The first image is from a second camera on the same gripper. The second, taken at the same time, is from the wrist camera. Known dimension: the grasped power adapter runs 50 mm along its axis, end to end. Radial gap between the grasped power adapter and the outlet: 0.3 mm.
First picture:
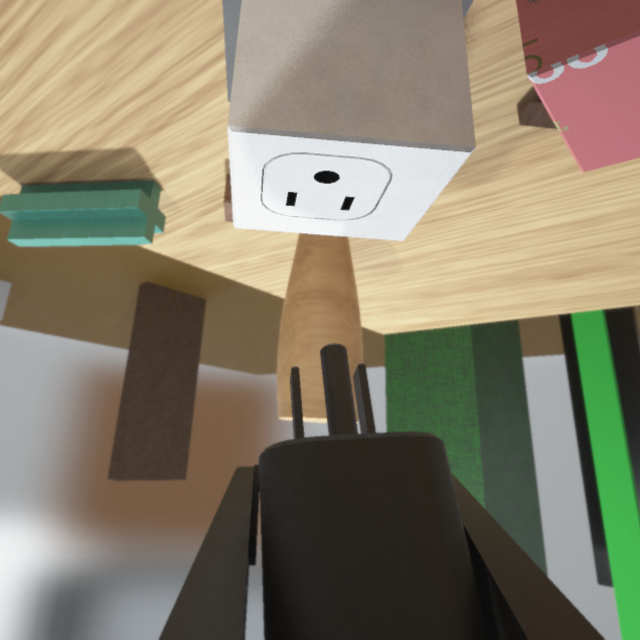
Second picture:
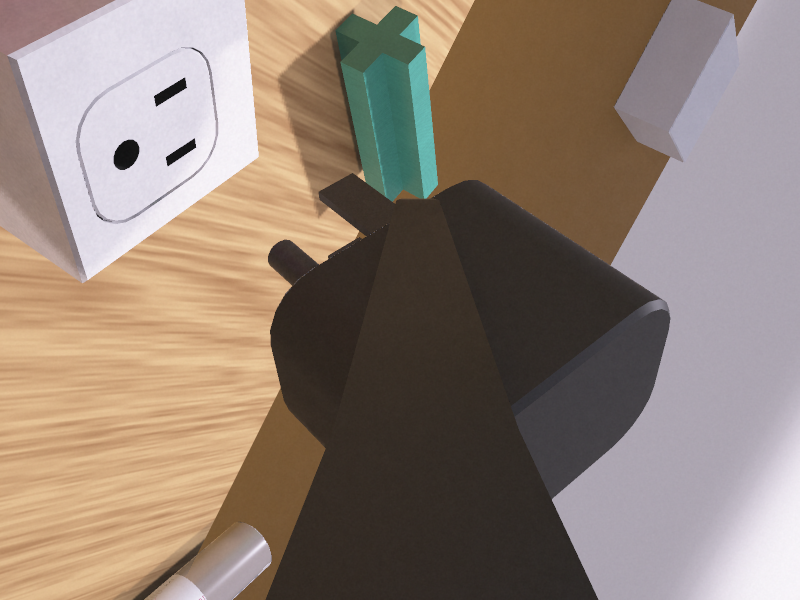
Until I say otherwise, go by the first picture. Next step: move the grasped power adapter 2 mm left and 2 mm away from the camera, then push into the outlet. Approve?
Not yet. Tilt the grasped power adapter's rear end 7° left and 12° away from the camera, pivoting on its tip. Twist it 2° clockwise, as seen from its rear end. Then make that move, and push it straight in.
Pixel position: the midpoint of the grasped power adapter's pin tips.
x=329, y=360
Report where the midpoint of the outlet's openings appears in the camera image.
x=322, y=190
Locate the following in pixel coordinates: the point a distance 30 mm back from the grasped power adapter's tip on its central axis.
x=350, y=546
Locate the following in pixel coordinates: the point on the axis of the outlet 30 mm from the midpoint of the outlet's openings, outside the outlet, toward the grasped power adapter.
x=318, y=328
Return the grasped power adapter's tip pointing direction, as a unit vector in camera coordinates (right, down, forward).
[-0.06, -0.83, 0.55]
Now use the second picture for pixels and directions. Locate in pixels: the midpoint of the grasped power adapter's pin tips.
x=311, y=233
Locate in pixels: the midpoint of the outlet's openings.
x=153, y=137
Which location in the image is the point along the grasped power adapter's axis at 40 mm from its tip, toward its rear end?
x=502, y=391
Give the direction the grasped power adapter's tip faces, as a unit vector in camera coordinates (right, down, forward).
[-0.65, -0.53, 0.55]
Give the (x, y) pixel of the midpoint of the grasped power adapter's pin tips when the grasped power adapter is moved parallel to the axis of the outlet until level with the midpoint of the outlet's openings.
x=142, y=134
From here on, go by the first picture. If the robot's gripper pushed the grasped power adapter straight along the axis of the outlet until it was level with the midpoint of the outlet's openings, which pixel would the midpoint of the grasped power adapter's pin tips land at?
x=333, y=186
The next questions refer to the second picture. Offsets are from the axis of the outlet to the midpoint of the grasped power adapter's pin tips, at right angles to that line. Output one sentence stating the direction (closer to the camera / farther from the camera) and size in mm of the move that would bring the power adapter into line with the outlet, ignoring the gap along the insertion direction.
Move it 3 mm farther from the camera.
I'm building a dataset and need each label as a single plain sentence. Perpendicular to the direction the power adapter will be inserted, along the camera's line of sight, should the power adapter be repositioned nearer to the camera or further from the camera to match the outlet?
It should be repositioned further from the camera.
